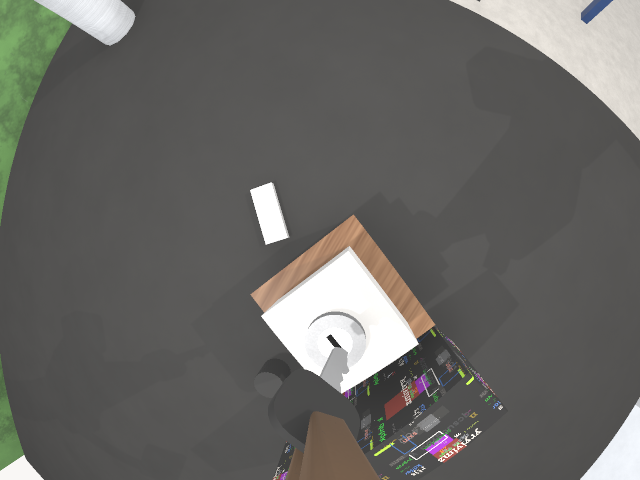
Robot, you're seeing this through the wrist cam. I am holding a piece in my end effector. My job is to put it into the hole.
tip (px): x=343, y=352
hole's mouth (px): x=335, y=343
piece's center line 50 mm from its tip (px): x=304, y=445
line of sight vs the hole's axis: 23°
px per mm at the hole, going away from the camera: 2.1
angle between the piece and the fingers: 17°
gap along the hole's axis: 1.16 cm
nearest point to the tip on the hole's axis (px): x=333, y=355
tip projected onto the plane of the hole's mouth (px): x=345, y=340
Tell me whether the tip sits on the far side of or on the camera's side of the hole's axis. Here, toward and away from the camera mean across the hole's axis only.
camera's side
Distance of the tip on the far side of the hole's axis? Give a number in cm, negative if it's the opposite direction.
-0.20
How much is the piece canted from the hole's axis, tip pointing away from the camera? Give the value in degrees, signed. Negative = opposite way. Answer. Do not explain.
-6
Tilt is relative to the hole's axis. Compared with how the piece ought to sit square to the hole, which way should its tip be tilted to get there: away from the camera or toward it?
Away from the camera
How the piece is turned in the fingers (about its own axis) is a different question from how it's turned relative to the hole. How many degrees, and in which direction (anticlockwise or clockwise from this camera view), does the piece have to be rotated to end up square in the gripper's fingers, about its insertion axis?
19°, anticlockwise
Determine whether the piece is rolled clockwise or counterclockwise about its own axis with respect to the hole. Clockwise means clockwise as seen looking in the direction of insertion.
counterclockwise
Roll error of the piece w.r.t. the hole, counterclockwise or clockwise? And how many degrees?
counterclockwise, 12°
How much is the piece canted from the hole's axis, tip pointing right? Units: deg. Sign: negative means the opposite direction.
8
